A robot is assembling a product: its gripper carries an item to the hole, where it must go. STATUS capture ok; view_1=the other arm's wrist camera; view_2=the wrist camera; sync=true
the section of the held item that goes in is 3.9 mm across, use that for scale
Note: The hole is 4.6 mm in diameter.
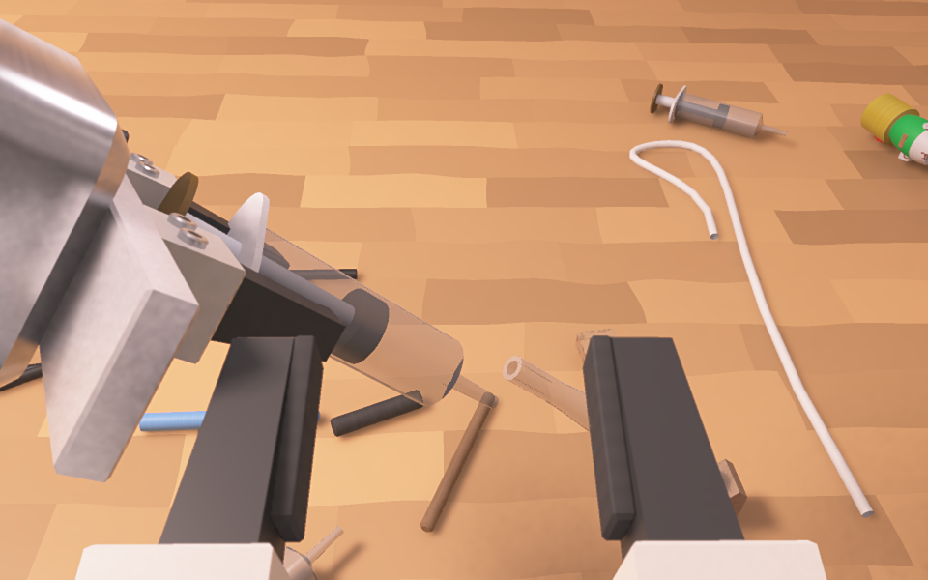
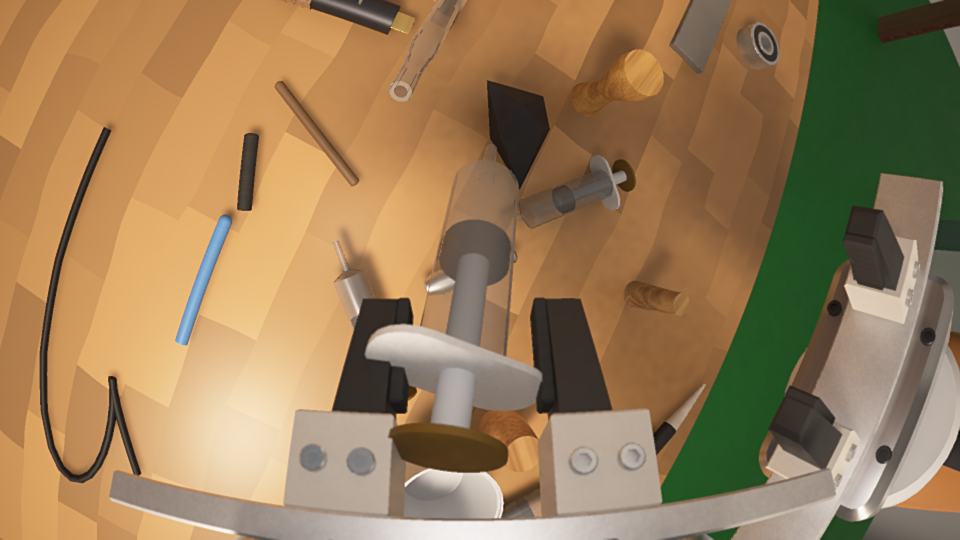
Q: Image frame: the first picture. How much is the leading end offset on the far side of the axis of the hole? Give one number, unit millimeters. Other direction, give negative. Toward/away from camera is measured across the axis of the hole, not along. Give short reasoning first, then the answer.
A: The first picture: leading end at [494, 402], hole at [512, 367]
The second picture: leading end at [491, 148], hole at [400, 91]
Let g be the gap along the axis, d the offset away from the first picture's camera, and s the offset downward in the first picture
s ≈ 10.5 mm
In the first picture it looks -0.4 mm out along the axis: 0.79 g + 0.61 d - 0.02 s = -0.4
In the second picture it looks 30.9 mm across the axis (right is positive): -0.79 d + 0.61 s = 30.9
Solving: g = 23.7 mm, d = -31.0 mm
Answer: -31.0
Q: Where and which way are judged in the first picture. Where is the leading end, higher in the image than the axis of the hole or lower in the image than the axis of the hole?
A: lower
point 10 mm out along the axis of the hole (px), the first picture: [488, 354]
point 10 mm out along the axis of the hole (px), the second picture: [393, 105]
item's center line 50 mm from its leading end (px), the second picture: [471, 278]
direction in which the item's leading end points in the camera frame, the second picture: [0.10, -0.74, 0.66]
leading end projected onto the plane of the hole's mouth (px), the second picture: [496, 109]
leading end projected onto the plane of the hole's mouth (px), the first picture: [557, 436]
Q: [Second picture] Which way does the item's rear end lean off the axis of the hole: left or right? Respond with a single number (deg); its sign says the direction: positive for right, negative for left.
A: -1
